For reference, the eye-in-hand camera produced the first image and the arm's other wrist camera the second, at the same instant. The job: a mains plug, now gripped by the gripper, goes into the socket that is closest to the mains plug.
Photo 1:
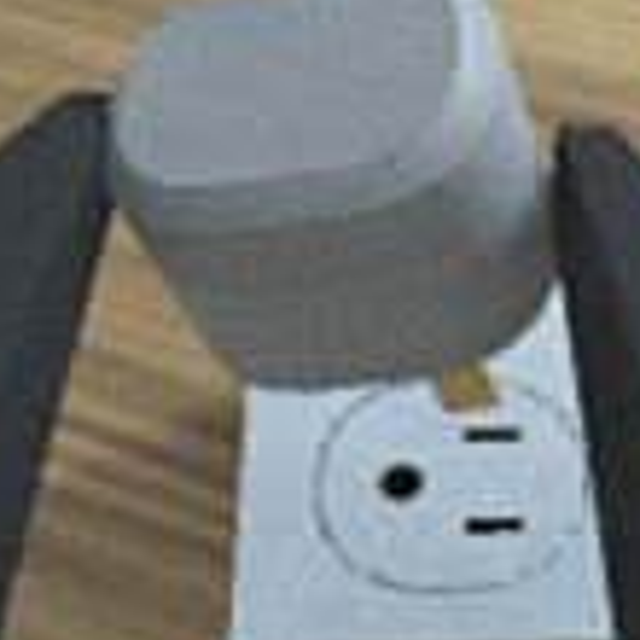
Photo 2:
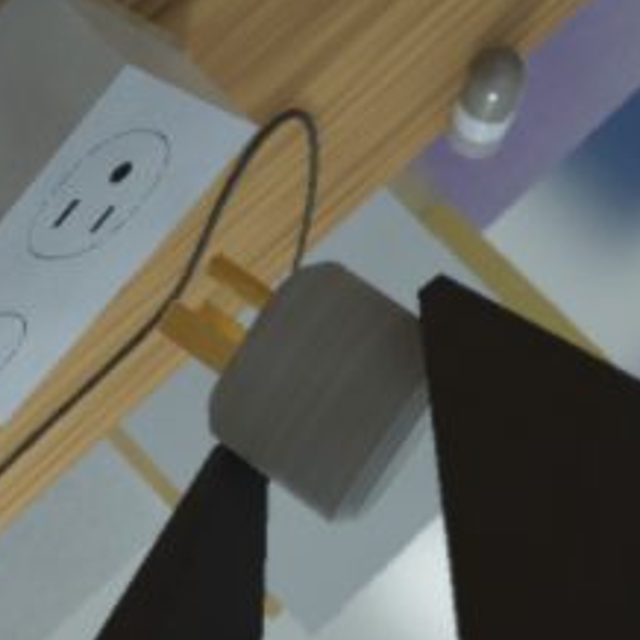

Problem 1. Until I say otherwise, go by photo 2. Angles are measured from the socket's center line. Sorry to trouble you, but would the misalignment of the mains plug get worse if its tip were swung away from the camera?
Yes
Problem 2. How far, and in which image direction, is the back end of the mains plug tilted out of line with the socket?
10° to the right
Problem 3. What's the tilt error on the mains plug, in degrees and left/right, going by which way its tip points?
10° left
